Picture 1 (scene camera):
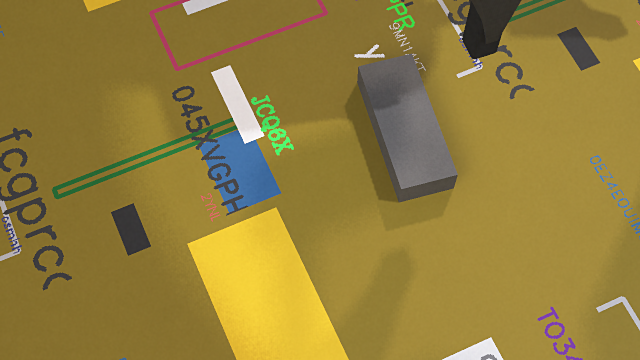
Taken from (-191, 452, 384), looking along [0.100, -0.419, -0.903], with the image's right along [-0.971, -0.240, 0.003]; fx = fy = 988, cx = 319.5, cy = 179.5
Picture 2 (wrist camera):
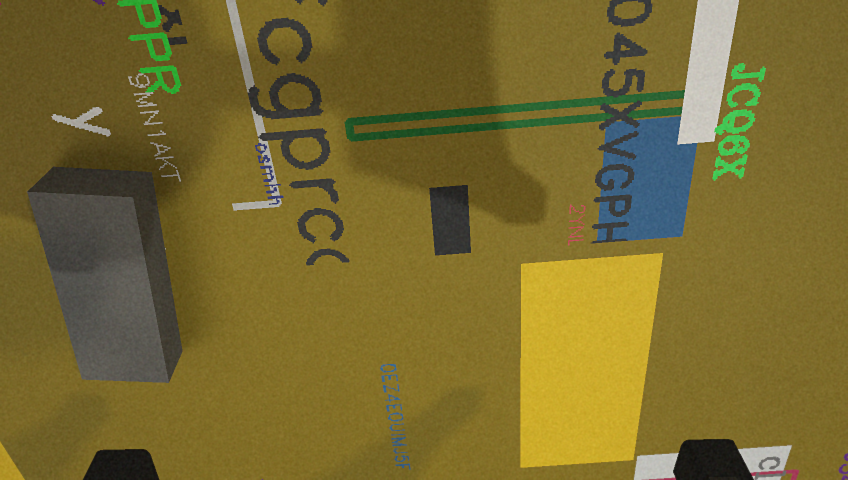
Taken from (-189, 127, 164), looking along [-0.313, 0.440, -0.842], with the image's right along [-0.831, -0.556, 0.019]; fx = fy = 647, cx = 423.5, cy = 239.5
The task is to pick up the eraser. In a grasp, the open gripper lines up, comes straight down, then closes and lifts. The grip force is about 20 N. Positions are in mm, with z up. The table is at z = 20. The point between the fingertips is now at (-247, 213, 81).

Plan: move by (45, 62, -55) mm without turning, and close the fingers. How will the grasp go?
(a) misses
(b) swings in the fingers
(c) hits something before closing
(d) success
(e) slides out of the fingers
d

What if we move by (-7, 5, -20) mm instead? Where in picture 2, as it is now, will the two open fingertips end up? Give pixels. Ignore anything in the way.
(206, 414) and (650, 407)

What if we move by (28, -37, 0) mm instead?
(72, 269) and (722, 260)

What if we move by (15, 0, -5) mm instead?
(90, 414) and (612, 406)
